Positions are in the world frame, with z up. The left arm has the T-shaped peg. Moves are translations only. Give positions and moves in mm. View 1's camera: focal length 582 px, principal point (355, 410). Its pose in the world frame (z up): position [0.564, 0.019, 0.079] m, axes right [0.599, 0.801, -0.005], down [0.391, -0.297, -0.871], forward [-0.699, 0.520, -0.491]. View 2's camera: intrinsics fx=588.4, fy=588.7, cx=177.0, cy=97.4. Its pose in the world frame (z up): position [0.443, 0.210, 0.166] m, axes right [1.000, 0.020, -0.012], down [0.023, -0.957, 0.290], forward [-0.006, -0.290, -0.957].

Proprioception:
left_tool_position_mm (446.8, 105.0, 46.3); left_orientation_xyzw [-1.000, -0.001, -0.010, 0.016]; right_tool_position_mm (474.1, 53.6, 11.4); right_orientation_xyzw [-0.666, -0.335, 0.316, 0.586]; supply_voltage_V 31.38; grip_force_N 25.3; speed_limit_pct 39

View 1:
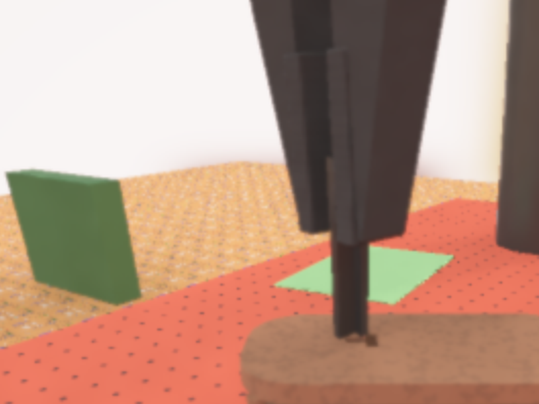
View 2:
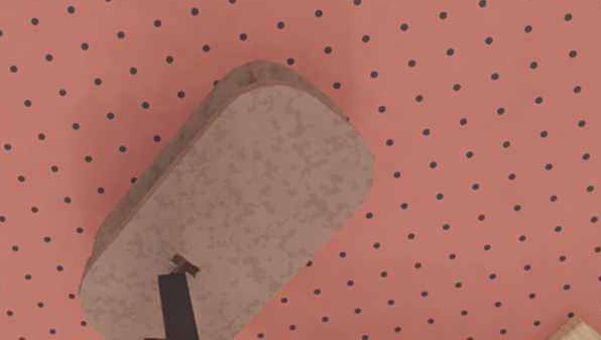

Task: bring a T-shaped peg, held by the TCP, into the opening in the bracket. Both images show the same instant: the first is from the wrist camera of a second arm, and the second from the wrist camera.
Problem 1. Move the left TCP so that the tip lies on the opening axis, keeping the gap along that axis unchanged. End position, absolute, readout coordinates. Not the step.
(449.0, 108.0, 46.3)
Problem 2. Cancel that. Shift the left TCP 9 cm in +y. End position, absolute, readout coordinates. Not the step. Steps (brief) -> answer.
Now at (446.8, 105.0, 46.3)
Move by (0.0, 90.0, 0.0)
x: 446.8 + 0.0 = 446.8
y: 105.0 + 90.0 = 195.0
z: 46.3 + 0.0 = 46.3
So: (446.8, 195.0, 46.3)
